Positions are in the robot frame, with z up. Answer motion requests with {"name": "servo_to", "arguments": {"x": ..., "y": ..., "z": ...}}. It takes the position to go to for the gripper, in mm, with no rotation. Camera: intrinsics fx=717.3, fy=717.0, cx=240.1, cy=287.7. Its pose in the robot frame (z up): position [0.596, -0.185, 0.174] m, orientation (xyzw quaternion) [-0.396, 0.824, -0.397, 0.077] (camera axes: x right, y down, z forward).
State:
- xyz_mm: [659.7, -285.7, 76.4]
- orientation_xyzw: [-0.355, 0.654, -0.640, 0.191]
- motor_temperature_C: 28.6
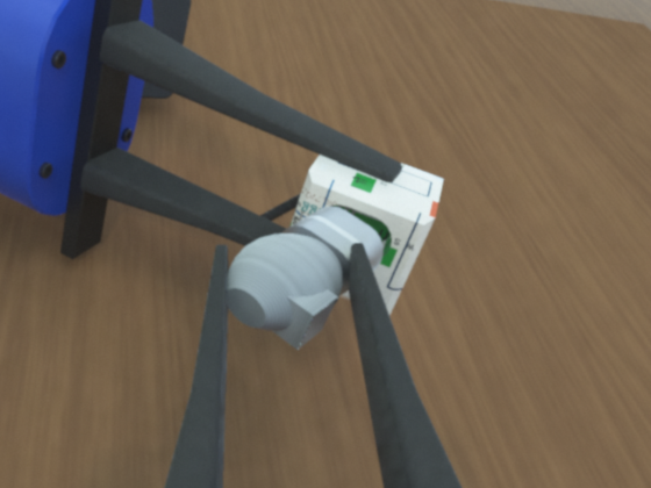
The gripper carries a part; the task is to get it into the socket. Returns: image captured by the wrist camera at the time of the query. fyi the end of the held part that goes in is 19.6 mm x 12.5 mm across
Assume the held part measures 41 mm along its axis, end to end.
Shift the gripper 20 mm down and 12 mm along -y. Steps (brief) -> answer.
Now at [659.7, -285.7, 76.4]
Move by [0.0, -12.0, -20.0]
x: 659.7 + 0.0 = 659.7
y: -285.7 - 12.0 = -297.7
z: 76.4 - 20.0 = 56.4
Final answer: {"name": "servo_to", "arguments": {"x": 659.7, "y": -297.7, "z": 56.4}}
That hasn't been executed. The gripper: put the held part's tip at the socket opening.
{"name": "servo_to", "arguments": {"x": 665.4, "y": -298.0, "z": 68.3}}
